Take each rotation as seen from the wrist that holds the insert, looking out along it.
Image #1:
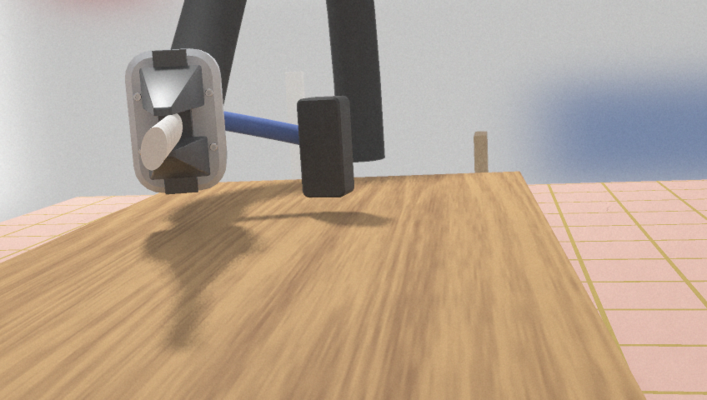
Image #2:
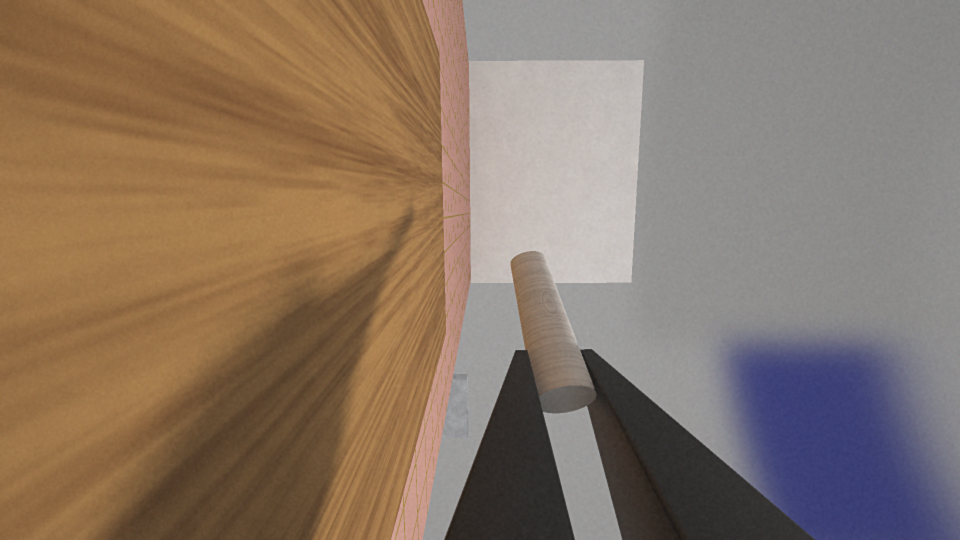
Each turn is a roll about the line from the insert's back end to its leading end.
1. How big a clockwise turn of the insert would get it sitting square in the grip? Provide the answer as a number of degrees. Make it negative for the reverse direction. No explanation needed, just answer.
+14
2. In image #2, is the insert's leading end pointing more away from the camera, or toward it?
away
